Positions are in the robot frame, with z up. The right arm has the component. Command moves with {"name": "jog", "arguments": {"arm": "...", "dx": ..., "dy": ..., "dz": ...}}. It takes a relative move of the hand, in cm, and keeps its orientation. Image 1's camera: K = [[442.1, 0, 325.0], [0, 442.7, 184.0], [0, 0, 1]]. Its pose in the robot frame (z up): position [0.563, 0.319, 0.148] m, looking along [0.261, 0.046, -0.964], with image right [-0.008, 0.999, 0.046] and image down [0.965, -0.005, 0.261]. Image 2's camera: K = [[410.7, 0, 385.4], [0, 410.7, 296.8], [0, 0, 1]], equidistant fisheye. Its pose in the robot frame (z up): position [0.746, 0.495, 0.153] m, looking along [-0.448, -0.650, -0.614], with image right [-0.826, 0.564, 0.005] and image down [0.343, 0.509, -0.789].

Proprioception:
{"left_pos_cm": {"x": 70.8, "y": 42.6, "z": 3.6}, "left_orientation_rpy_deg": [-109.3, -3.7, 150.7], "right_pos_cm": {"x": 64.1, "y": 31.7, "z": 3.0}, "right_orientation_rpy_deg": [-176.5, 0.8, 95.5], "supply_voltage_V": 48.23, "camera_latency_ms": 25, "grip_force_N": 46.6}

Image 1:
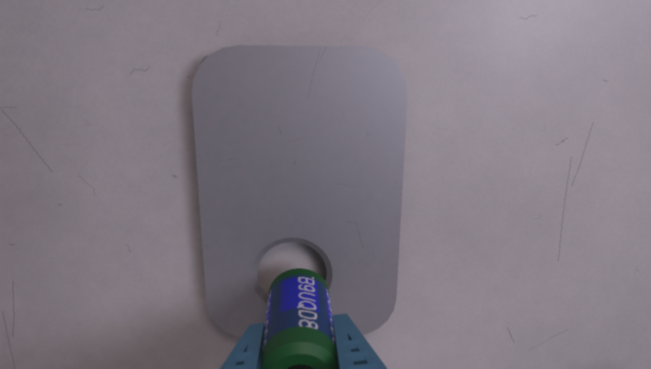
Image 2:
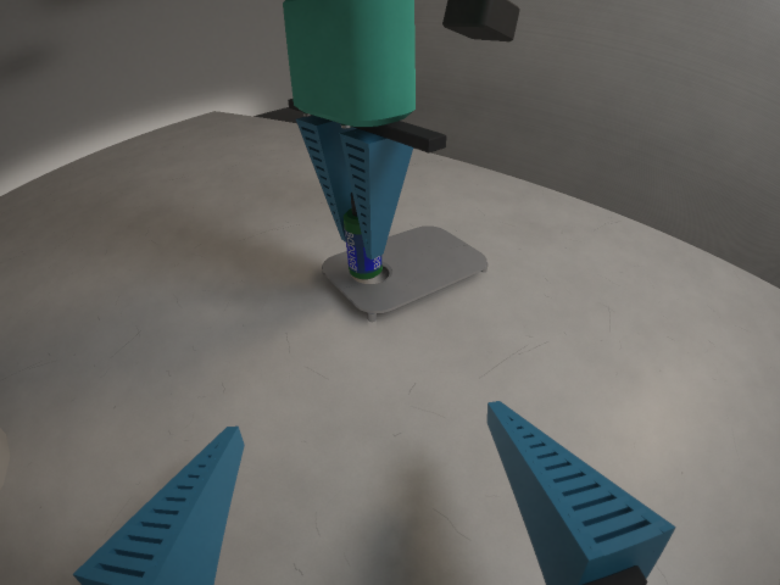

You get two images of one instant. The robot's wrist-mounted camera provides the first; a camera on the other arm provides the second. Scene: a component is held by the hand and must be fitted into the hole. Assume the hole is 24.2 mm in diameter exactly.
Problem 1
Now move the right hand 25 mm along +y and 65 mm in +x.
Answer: {"name": "jog", "arguments": {"arm": "right", "dx": 6.5, "dy": 2.5, "dz": 0.0}}
